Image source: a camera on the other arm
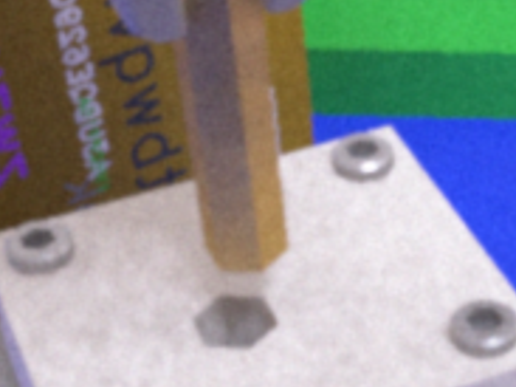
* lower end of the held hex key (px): (247, 251)
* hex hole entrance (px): (235, 321)
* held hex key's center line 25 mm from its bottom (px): (217, 29)
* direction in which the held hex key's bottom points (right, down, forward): [0.00, 0.74, 0.68]
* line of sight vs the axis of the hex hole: 49 degrees
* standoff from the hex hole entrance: 6.8 mm
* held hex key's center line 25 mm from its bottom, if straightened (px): (217, 29)
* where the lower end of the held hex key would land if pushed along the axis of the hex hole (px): (254, 304)
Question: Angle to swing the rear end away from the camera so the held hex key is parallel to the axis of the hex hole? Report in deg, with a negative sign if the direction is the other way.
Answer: 0
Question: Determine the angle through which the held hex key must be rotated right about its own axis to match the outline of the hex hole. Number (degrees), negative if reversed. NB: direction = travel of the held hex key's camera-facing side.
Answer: -2
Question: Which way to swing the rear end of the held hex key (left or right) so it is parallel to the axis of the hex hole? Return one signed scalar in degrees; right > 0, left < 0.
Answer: 0
